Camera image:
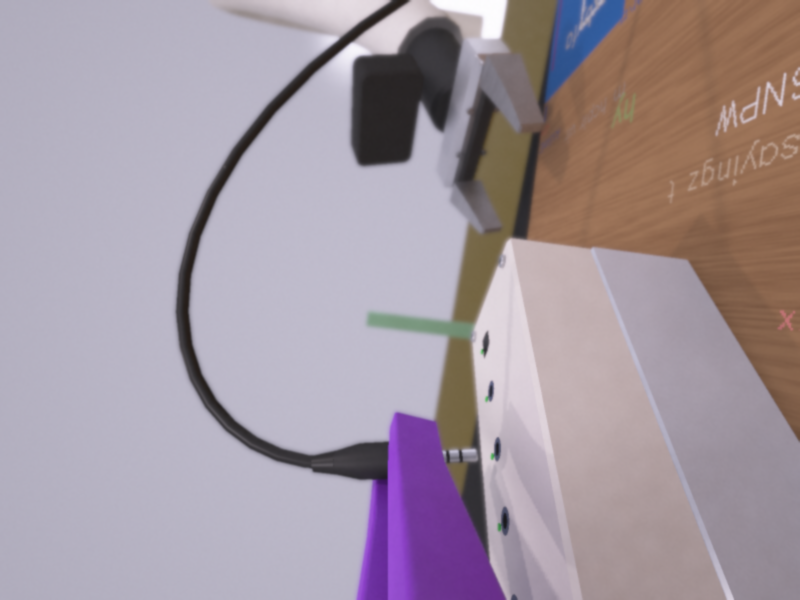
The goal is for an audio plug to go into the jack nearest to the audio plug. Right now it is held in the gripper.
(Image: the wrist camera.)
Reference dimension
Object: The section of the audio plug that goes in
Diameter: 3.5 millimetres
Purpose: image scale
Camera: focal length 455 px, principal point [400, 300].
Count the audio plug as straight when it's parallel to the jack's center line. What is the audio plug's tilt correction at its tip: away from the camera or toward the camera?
The tip needs 5.5° away from the camera.
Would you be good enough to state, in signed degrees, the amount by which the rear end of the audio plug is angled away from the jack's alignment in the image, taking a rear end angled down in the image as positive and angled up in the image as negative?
+8.7°
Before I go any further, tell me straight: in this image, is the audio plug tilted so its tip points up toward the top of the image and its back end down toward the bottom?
Yes
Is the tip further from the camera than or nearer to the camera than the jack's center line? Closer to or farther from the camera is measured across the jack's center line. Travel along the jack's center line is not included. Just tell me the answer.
Nearer
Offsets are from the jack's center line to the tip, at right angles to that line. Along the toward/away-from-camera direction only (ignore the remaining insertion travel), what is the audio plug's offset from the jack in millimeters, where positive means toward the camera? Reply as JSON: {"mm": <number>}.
{"mm": 3.2}
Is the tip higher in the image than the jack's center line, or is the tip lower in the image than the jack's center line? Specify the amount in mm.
Lower, 2.2 mm
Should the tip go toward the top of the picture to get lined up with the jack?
Yes
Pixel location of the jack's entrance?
[497, 449]
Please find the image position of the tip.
[477, 455]
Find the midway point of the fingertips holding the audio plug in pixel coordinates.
[403, 453]
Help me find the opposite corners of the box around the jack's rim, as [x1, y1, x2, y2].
[495, 442, 499, 456]
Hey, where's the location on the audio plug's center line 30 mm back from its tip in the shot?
[368, 460]
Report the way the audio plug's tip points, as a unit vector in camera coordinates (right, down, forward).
[1.00, -0.05, 0.01]
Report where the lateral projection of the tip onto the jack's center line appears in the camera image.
[474, 446]
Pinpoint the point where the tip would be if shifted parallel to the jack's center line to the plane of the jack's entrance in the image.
[500, 457]
